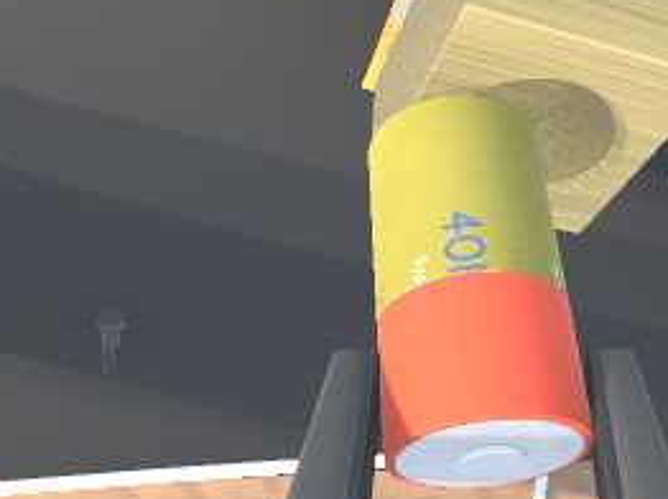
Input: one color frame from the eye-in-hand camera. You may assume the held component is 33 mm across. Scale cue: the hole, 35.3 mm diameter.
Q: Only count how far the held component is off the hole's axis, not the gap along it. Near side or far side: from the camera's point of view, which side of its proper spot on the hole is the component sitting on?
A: Near side
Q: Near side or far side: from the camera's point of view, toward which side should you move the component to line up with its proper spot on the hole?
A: Far side
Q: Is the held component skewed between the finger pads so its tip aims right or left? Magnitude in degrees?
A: left, 6°
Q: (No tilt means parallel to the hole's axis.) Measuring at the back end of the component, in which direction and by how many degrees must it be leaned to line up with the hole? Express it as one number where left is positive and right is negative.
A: +5°
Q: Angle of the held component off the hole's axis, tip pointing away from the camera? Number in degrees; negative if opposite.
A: 0
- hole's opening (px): (530, 144)
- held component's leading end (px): (453, 151)
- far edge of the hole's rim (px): (530, 194)
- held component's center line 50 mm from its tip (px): (482, 390)
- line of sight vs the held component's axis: 52°
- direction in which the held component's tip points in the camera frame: [-0.10, -0.82, 0.56]
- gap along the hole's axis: 5.4 mm
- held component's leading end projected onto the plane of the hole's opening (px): (453, 129)
